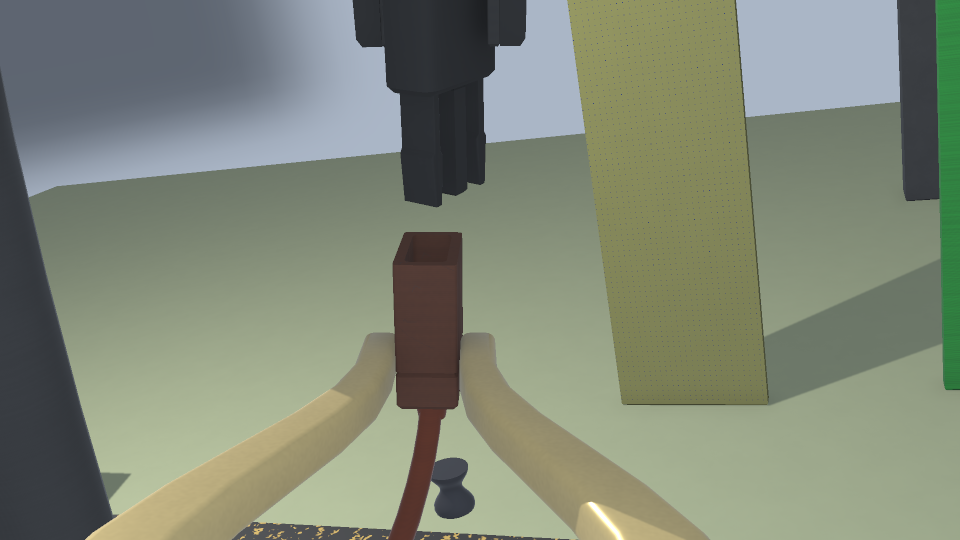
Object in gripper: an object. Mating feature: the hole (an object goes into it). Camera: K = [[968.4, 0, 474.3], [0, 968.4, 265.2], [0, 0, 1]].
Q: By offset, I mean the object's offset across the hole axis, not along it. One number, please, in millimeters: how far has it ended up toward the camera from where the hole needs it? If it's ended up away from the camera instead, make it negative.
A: +3.2 mm
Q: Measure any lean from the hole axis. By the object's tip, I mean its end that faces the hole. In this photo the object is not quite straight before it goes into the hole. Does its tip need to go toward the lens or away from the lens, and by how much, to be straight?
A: Toward the lens, 6°
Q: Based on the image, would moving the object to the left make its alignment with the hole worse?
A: No
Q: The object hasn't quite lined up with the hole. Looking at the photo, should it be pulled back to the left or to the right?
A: It should be pulled back to the left.
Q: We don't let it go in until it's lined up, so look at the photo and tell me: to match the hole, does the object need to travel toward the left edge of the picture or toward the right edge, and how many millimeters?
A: Toward the left edge, 3.1 mm
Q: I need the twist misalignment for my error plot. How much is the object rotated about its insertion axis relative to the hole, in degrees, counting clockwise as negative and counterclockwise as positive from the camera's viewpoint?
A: -31°
